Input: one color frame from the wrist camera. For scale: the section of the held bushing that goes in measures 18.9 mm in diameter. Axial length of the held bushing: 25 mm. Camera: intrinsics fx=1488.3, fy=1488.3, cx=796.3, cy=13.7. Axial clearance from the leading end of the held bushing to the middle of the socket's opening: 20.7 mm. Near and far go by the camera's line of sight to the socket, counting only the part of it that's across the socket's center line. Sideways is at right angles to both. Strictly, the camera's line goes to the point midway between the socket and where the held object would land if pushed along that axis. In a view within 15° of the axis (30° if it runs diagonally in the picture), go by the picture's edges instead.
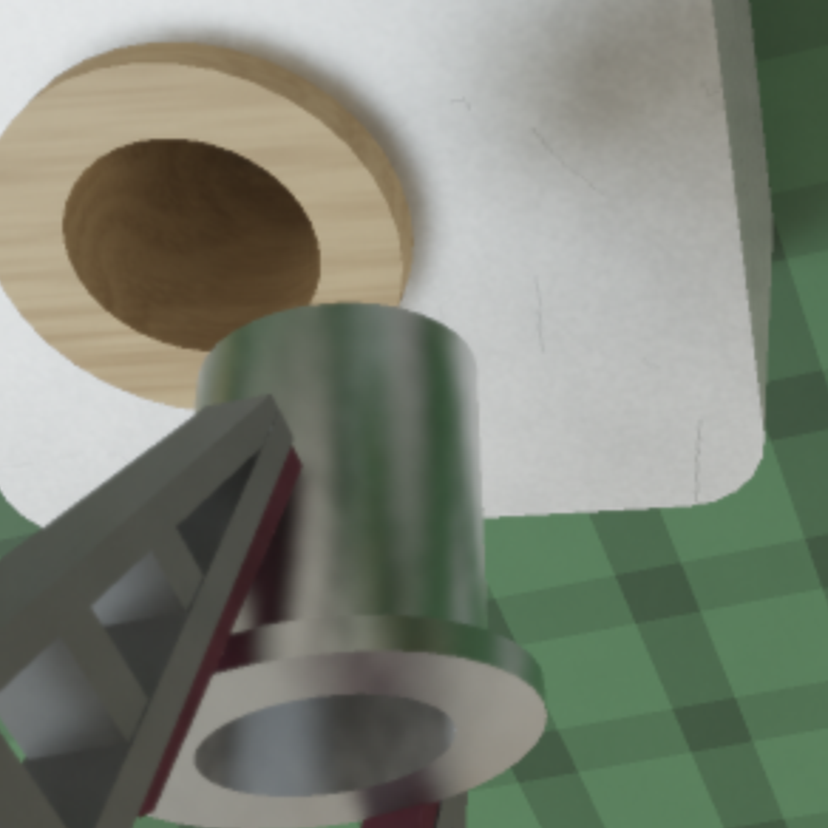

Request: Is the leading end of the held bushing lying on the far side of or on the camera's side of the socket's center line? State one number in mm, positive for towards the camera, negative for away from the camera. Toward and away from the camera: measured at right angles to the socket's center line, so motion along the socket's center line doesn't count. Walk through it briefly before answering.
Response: Leading end at (340, 381), socket at (192, 248)
Gap along the axis ≈ 20.7 mm
Pushed straight in, it lands at (411, 218)
Its miss has a component of 121.3 px towards the camera
Scale that way ≈ 9.77 px/mm
Offset = 121.3 / 9.77 = 12.4 mm
So: 12.4
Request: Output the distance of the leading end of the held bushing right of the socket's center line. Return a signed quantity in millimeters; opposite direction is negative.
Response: 14.5
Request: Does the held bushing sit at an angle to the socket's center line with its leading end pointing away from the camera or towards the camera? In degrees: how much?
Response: 11 degrees towards
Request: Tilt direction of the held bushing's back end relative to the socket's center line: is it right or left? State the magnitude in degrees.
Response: 19 degrees right
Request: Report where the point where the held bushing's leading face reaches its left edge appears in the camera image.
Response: (202, 362)
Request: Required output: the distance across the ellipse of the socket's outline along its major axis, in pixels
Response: 265
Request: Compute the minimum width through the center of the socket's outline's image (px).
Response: 203
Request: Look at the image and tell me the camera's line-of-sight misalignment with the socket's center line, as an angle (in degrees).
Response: 40
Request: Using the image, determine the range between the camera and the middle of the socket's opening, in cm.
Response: 13.6 cm
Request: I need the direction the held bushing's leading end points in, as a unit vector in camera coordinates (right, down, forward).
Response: [-0.18, -0.69, 0.70]
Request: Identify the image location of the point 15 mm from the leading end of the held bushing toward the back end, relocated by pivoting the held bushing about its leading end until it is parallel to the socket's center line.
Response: (270, 541)
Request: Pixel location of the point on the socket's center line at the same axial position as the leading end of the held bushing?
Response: (83, 414)
